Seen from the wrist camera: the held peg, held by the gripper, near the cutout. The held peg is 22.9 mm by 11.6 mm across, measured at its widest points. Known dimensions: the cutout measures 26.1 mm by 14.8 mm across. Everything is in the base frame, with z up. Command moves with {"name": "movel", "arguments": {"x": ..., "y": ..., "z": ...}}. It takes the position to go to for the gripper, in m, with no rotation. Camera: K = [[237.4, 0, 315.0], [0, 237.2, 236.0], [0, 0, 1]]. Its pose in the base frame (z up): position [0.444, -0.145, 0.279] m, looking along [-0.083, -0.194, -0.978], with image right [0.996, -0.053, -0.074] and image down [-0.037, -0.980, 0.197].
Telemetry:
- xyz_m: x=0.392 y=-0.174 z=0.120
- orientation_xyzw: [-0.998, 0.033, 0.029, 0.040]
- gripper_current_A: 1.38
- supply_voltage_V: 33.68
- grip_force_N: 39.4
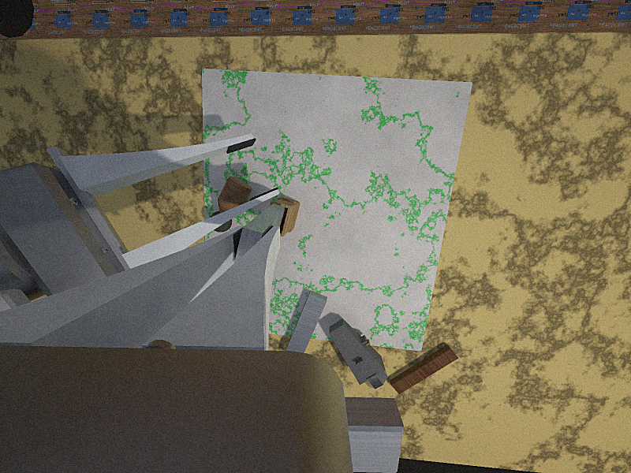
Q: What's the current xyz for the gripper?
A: x=0.392 y=-0.174 z=0.120
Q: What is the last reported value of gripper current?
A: 1.38 A
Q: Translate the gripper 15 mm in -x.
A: {"name": "movel", "arguments": {"x": 0.377, "y": -0.174, "z": 0.120}}
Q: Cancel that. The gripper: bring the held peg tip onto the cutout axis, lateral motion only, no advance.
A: {"name": "movel", "arguments": {"x": 0.391, "y": -0.177, "z": 0.120}}
